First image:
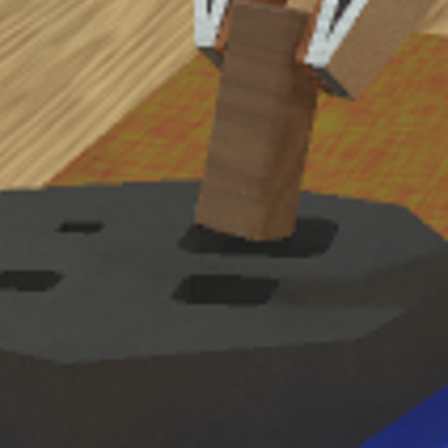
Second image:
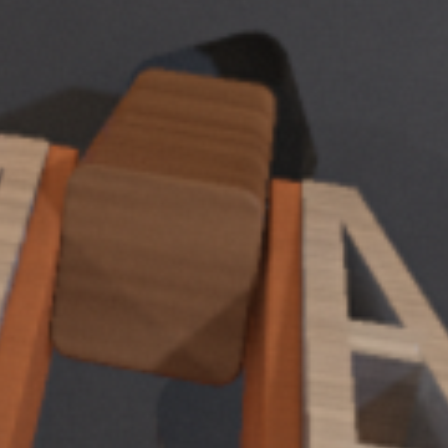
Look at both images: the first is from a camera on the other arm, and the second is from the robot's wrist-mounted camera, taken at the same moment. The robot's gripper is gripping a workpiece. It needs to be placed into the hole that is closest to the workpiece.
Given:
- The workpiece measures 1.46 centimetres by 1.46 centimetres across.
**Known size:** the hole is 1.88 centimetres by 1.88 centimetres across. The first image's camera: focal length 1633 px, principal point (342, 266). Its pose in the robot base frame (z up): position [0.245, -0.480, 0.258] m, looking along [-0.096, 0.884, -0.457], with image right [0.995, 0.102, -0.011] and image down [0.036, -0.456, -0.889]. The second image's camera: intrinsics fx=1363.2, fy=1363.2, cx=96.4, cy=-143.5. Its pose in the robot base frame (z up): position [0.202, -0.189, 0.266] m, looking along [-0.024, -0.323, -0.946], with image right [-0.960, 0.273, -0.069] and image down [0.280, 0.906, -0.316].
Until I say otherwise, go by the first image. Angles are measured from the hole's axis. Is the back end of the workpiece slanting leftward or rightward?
It slants rightward.

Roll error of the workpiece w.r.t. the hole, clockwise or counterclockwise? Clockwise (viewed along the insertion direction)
Clockwise

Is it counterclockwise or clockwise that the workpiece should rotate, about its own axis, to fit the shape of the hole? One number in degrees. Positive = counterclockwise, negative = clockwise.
+23

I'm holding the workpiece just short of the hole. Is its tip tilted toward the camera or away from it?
Toward the camera.

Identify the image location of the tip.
(243, 230)

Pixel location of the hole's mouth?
(225, 289)

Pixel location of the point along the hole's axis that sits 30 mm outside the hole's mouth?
(223, 136)

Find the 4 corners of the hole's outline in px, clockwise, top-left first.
(187, 273), (281, 277), (265, 307), (166, 302)

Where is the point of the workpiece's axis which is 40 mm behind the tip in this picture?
(281, 21)

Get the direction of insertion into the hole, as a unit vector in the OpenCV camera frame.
[-0.01, 0.96, 0.29]

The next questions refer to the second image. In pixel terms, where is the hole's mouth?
(221, 126)

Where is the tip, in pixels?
(198, 145)

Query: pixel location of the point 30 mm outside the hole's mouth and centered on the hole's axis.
(244, 143)

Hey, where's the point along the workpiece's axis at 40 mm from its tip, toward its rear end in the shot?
(157, 265)

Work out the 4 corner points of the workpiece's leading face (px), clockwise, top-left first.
(137, 65), (277, 86), (259, 226), (119, 203)

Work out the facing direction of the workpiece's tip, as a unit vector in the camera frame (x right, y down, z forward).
[0.15, -0.01, 0.99]

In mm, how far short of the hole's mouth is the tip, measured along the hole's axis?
11.7 mm

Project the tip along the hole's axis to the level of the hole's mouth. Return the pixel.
(192, 138)

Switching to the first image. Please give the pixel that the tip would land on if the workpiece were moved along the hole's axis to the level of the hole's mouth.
(243, 289)

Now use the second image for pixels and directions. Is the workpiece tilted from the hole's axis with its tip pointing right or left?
Right

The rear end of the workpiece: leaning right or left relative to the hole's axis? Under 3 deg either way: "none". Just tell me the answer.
Left
